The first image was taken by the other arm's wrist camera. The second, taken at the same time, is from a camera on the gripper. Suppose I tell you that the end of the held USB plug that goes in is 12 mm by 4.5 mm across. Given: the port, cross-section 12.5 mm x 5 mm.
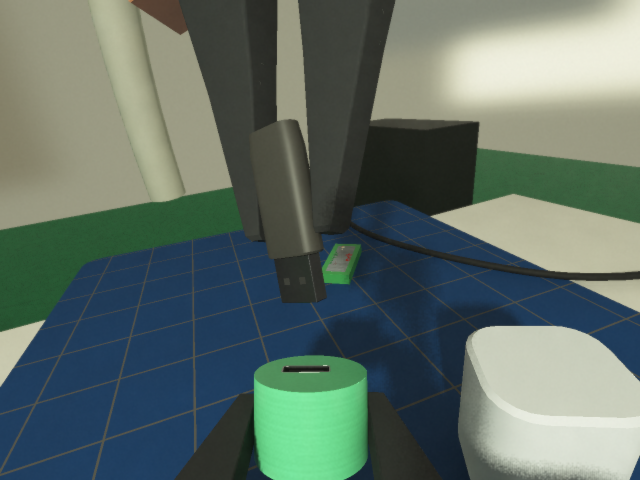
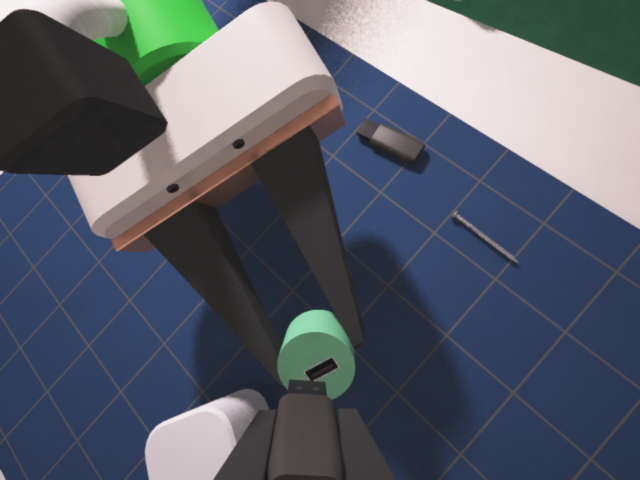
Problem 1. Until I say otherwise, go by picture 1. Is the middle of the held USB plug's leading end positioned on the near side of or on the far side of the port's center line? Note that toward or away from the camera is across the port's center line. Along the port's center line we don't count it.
near side
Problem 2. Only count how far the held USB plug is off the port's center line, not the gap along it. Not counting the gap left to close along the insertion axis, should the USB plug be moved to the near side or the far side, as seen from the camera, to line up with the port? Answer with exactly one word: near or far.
far
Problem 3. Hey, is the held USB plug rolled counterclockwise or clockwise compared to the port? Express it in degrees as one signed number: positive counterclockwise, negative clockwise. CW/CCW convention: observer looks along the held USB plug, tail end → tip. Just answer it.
-36.5
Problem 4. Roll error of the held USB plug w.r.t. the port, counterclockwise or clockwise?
clockwise
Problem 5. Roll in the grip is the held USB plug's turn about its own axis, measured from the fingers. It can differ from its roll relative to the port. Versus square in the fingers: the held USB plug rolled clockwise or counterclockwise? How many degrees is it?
5.7° clockwise
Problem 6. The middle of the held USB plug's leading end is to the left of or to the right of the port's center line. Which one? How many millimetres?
0 mm
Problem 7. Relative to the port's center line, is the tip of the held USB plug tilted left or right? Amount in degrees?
9.8° right
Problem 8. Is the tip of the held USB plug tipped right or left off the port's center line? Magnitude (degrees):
9.8° right
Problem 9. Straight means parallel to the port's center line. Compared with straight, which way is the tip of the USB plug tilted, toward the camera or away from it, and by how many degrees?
Away from the camera, 4.7°
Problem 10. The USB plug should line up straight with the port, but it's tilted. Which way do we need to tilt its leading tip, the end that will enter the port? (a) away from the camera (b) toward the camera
b
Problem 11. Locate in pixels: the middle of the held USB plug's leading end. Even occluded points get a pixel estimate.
(304, 300)
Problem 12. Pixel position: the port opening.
(306, 368)
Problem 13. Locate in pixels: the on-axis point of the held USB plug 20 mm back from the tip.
(290, 224)
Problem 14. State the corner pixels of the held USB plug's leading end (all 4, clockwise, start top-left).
(281, 303), (292, 298), (327, 297), (317, 302)
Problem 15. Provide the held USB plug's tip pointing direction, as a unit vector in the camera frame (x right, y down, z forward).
[0.18, 0.98, 0.04]
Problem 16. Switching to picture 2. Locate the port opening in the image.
(321, 369)
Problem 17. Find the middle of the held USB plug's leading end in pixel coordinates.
(306, 386)
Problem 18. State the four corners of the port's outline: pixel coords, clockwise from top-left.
(304, 371), (331, 357), (338, 367), (311, 381)
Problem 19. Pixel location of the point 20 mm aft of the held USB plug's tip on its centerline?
(306, 421)
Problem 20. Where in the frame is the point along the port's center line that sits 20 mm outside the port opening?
(318, 404)
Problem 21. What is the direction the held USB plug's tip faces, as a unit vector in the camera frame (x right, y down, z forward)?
[-0.04, -0.04, 1.00]
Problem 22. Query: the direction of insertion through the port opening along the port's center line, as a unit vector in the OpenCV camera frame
[0.05, -0.21, 0.98]
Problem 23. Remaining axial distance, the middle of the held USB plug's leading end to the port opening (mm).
20 mm
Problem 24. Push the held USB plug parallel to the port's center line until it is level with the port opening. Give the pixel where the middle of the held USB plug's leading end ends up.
(311, 355)
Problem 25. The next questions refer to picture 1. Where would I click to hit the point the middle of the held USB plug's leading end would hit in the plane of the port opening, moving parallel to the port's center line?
(304, 377)
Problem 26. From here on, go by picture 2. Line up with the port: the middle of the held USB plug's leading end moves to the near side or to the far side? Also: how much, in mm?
6 mm to the far side
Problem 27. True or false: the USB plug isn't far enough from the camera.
True
